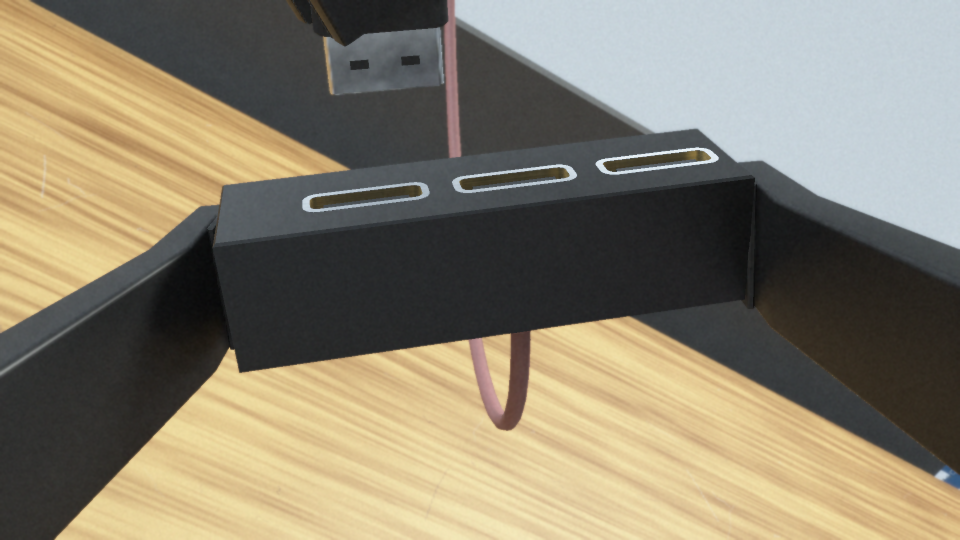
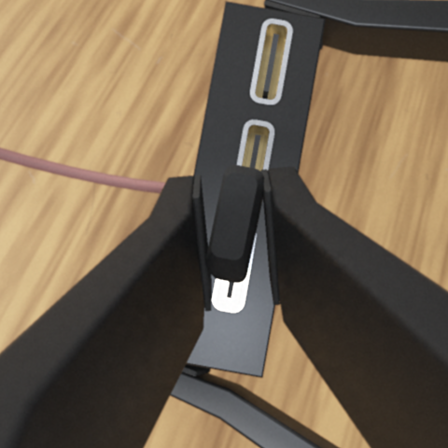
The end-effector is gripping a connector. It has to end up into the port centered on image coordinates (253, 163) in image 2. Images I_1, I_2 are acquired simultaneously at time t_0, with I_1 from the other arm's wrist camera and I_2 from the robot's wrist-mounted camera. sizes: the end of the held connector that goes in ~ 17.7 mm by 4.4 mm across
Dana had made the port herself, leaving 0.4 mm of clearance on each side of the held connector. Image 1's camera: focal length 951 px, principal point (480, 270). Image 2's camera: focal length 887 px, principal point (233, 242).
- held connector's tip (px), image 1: (386, 87)
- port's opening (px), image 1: (514, 178)
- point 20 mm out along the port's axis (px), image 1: (509, 61)
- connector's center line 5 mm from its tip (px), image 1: (383, 55)
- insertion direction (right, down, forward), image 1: [0.06, 0.88, 0.47]
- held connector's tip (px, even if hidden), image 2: (237, 237)
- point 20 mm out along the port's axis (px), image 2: (256, 147)
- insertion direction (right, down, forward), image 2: [-0.01, 0.09, 1.00]
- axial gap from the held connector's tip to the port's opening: 0.0179 m
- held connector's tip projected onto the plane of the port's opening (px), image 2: (236, 244)
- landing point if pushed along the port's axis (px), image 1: (398, 192)
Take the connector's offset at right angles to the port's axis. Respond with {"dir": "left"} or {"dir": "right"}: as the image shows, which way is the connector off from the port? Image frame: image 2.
{"dir": "left"}
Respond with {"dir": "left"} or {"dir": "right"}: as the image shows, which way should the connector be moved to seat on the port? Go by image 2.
{"dir": "right"}
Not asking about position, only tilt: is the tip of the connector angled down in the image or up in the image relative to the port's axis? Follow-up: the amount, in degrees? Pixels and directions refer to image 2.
down, 1°
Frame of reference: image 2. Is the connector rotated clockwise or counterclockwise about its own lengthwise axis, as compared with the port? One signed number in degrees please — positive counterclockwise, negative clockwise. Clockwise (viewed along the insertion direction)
-1
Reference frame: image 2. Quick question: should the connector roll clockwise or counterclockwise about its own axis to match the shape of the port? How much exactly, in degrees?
counterclockwise, 1°
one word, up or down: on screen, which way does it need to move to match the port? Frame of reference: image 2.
up
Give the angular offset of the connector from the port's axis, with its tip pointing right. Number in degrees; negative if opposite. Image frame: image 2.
+2
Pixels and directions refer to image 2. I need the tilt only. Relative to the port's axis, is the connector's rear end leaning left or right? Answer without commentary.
left
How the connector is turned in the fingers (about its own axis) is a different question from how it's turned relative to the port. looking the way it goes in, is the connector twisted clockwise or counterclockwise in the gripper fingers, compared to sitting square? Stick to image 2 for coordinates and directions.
clockwise
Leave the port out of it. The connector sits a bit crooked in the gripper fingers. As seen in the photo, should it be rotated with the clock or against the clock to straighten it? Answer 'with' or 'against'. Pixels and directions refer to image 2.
against
